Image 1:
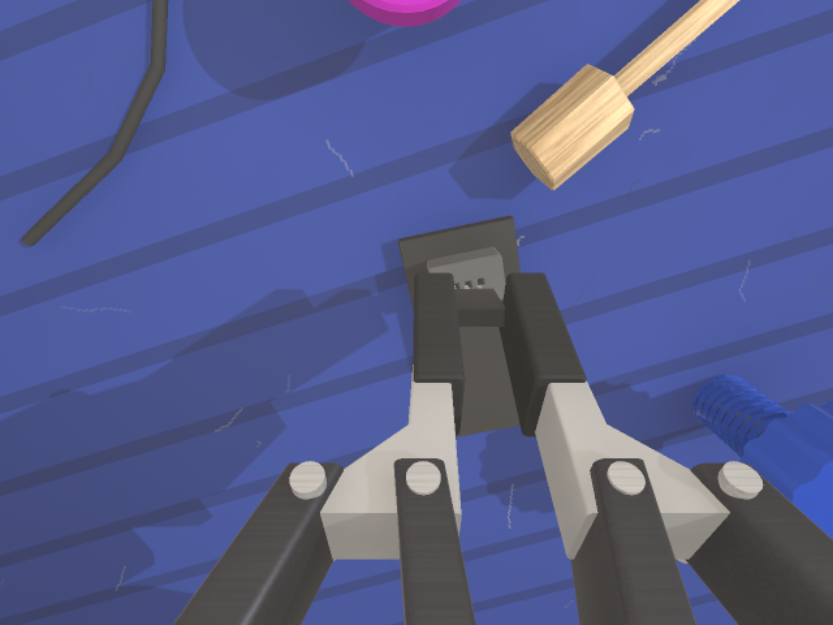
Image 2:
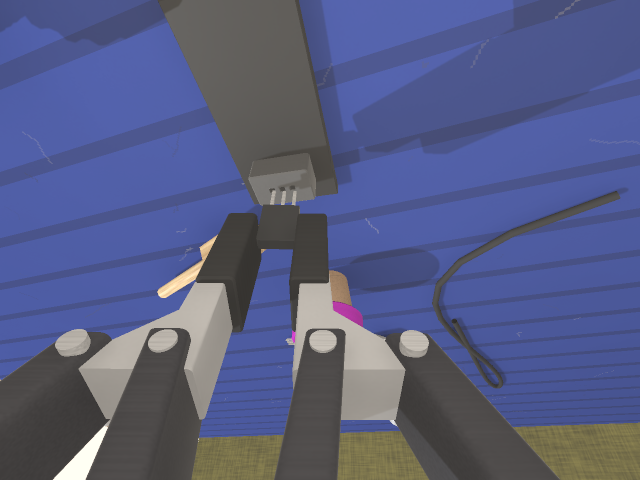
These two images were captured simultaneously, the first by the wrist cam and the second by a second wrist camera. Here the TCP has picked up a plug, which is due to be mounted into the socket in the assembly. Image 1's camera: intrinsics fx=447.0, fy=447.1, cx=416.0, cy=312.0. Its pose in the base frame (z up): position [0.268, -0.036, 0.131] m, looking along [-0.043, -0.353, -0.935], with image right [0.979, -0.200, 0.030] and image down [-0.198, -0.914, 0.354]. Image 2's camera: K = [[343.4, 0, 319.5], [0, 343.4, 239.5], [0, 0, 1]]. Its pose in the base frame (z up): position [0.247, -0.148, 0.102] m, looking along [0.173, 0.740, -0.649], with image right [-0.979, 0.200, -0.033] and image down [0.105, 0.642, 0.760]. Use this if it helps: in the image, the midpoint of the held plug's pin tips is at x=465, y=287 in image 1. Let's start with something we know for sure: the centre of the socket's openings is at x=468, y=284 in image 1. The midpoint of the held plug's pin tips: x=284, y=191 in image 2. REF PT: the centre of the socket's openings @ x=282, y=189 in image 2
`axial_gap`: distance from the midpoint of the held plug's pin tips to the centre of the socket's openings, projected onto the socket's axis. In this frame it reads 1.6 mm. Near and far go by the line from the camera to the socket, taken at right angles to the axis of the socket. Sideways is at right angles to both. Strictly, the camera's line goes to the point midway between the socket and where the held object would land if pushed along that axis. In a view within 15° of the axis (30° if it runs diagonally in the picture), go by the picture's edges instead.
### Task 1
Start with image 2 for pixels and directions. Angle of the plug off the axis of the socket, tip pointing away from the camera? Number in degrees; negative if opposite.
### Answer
0

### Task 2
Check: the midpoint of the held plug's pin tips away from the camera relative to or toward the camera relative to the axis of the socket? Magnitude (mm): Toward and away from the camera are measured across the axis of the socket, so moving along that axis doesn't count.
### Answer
Toward, 0.4 mm

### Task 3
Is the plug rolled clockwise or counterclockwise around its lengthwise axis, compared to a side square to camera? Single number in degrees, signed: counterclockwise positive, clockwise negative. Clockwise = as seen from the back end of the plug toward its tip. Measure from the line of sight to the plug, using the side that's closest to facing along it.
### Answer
+11

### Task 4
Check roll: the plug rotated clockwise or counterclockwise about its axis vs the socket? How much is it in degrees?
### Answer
Clockwise, 12°

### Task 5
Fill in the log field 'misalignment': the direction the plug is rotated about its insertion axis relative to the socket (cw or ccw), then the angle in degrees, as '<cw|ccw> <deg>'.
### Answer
cw 12

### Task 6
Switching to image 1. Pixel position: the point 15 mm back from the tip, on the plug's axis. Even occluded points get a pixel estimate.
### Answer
x=474, y=305

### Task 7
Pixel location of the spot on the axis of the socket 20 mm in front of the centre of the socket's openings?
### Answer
x=480, y=309

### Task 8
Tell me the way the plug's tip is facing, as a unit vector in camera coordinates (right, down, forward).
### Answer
[-0.03, -0.35, 0.93]

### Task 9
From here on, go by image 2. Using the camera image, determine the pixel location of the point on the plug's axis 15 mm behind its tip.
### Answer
x=279, y=224

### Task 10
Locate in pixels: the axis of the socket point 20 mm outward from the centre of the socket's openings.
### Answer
x=275, y=233

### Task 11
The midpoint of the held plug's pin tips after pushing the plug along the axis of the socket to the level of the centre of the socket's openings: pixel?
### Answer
x=285, y=188

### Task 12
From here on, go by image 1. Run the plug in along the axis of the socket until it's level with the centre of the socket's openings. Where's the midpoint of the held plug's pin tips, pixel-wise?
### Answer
x=465, y=285
